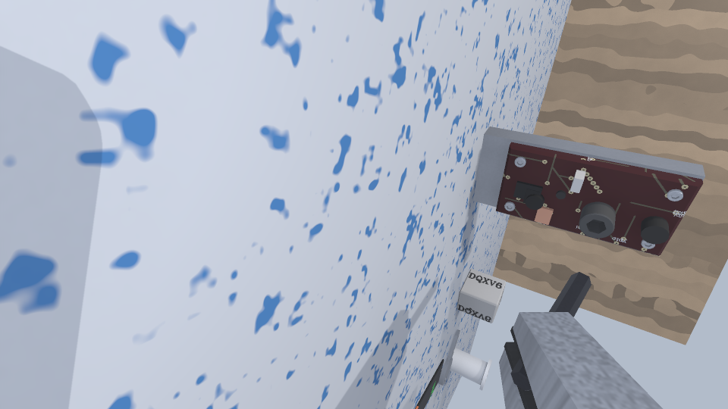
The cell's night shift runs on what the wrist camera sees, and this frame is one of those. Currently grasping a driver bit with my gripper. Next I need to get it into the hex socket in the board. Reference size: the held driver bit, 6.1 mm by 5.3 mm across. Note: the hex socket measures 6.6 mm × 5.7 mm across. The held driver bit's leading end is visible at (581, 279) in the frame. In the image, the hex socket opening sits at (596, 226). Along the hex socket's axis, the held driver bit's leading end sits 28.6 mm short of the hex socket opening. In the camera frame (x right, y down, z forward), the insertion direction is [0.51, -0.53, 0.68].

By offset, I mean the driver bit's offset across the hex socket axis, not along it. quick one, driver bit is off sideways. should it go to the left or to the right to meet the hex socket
to the right
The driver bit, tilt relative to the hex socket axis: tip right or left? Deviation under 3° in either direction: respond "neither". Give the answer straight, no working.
Right
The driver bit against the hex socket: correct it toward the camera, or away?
toward the camera
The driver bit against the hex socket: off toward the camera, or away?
away
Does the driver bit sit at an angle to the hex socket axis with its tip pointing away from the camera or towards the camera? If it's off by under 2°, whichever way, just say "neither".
Away
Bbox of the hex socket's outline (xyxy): [586, 219, 606, 233]
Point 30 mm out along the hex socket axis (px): (587, 281)
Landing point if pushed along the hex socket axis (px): (590, 227)
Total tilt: 12°
